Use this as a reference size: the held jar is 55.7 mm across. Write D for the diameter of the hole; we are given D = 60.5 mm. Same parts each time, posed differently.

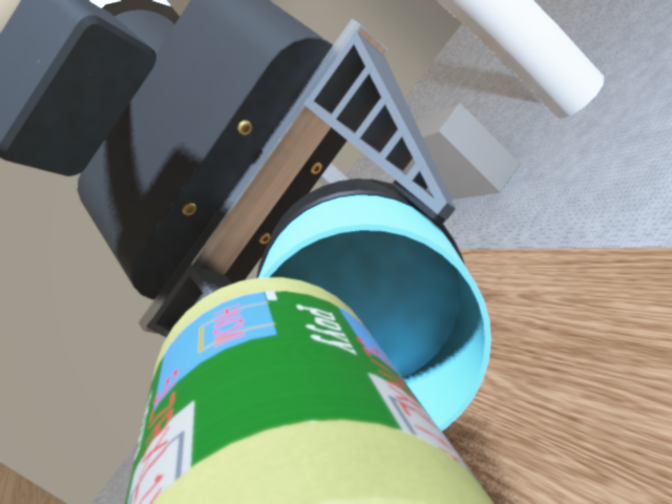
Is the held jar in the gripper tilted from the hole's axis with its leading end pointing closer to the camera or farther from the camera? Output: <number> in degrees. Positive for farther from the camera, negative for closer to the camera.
5
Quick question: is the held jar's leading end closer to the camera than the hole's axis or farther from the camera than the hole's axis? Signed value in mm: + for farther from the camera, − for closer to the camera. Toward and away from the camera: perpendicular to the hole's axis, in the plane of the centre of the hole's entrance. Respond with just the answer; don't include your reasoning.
10
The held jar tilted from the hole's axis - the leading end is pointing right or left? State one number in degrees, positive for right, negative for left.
-11
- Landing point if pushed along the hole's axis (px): [271, 373]
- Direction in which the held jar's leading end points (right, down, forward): [-0.18, -0.20, 0.96]

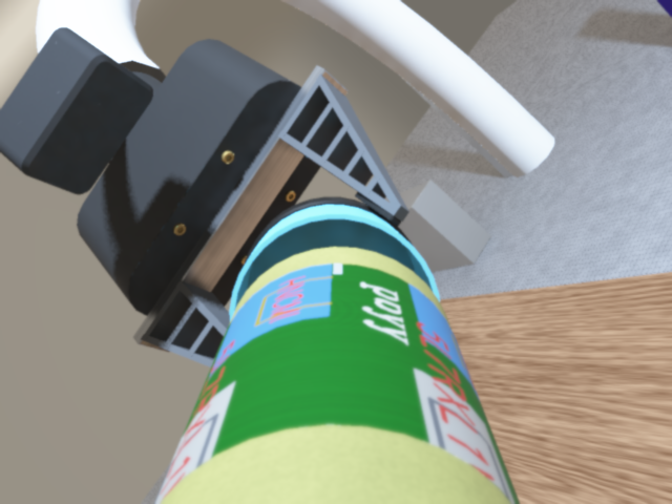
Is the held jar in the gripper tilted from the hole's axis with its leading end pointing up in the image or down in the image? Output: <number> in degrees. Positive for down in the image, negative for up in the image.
-9
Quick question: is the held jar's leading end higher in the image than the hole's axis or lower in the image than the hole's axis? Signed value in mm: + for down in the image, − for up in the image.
0
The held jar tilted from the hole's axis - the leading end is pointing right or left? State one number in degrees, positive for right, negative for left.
2
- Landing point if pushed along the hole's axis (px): [335, 319]
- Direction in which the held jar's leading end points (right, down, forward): [0.01, -0.29, 0.96]

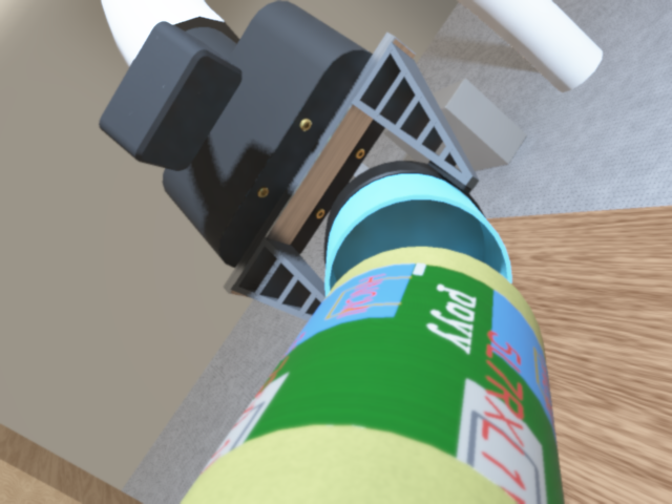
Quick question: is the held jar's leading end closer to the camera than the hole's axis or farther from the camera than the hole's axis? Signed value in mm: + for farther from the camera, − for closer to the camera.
-7
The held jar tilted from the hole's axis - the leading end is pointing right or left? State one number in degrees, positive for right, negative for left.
13
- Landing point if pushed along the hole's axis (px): [402, 270]
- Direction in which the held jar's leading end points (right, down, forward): [0.24, -0.29, 0.93]

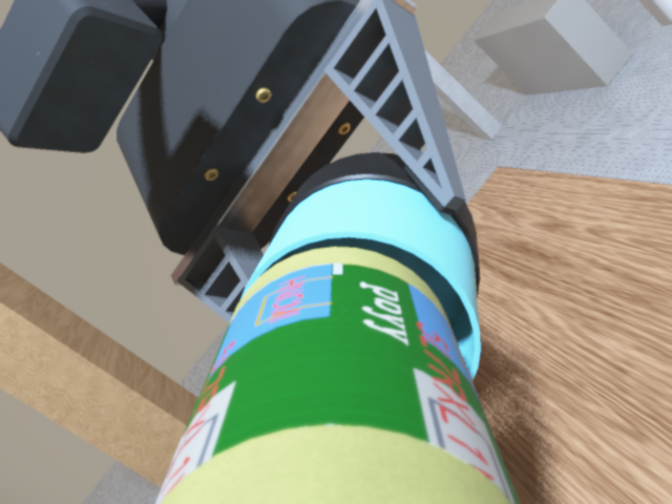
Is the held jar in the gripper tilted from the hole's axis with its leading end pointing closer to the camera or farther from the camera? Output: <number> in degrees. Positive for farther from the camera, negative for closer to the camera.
10
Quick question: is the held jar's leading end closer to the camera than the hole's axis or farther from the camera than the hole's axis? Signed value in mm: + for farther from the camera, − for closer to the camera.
-1
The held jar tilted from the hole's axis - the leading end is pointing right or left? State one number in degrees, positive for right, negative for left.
-6
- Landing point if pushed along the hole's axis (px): [343, 337]
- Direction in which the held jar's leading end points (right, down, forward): [0.01, -0.29, 0.96]

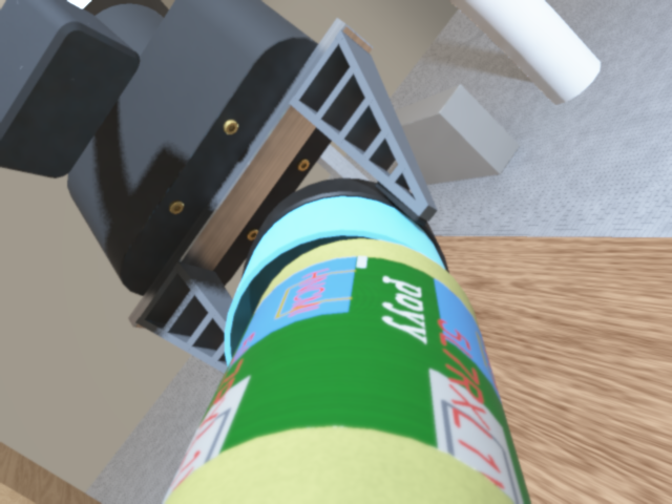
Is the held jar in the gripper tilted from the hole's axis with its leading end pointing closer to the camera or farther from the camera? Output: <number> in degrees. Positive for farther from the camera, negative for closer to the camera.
-1
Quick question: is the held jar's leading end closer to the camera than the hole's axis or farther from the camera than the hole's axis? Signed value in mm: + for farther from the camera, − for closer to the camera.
-4
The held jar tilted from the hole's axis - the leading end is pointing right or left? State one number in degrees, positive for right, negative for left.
4
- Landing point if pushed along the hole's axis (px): [364, 332]
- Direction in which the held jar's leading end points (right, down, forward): [0.08, -0.32, 0.95]

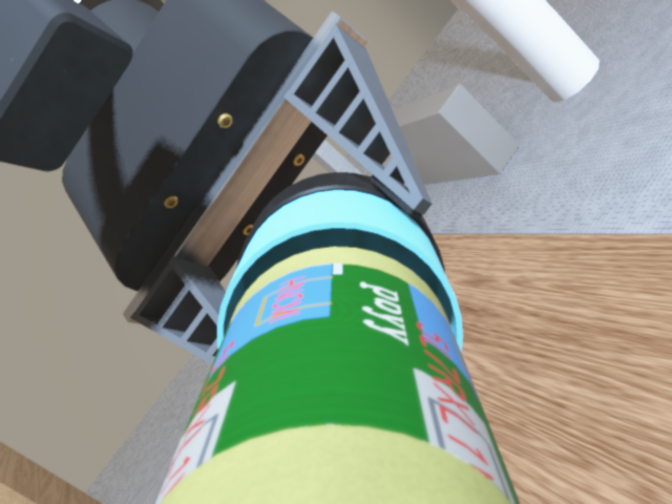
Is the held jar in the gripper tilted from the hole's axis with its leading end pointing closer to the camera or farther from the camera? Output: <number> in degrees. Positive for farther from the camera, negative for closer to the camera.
0
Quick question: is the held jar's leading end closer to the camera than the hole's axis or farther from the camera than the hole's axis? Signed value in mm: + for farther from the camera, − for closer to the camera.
0
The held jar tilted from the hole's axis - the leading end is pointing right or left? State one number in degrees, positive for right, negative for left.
0
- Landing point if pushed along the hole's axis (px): [339, 340]
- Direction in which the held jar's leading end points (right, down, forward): [0.01, -0.29, 0.96]

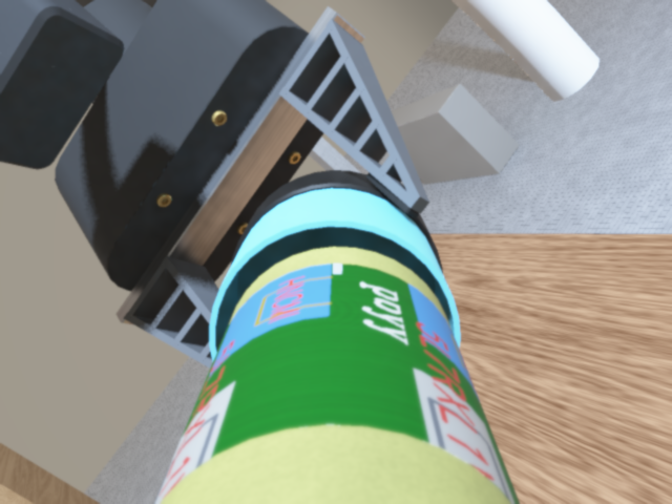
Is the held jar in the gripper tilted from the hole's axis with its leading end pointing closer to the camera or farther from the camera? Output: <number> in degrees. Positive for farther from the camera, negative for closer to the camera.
0
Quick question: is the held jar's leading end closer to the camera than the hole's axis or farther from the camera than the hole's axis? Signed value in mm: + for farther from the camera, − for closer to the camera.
1
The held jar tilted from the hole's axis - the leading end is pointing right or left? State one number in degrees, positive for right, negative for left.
0
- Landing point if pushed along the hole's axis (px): [339, 346]
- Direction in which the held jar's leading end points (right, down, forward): [0.01, -0.29, 0.96]

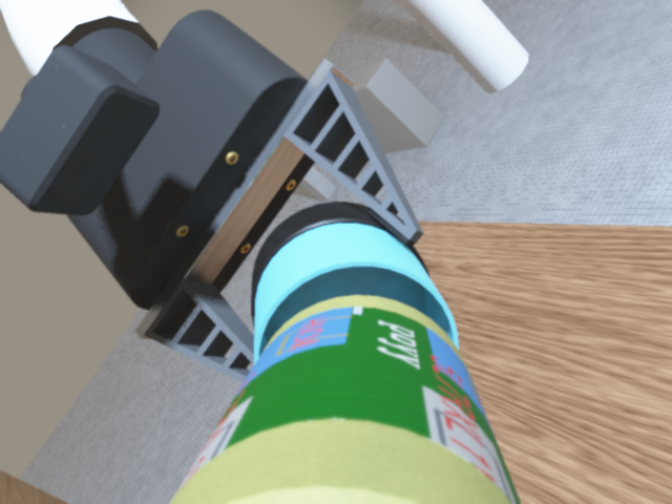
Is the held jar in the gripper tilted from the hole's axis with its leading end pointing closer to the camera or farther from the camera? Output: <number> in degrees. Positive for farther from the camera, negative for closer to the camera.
13
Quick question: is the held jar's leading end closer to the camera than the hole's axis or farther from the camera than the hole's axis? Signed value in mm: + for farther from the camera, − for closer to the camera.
-8
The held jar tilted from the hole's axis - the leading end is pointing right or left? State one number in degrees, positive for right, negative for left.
7
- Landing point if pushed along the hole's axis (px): [345, 338]
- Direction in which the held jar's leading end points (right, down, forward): [0.07, -0.14, 0.99]
